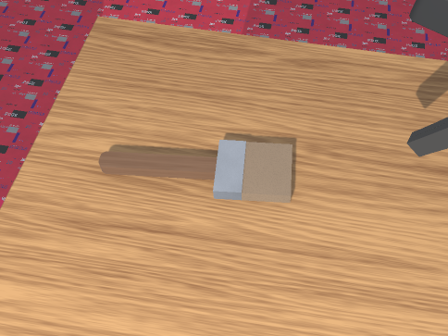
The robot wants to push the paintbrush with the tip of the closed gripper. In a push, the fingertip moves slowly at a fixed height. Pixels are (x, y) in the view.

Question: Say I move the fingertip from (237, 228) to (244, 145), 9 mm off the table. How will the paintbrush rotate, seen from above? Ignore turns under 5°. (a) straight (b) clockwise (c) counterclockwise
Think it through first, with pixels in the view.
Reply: In the view, it goes mostly up.
The center of mass is at (220, 168).
The push's line passes right of the center of mass.
Pushing up, right of the center of mass, turns it counterclockwise.
Answer: c
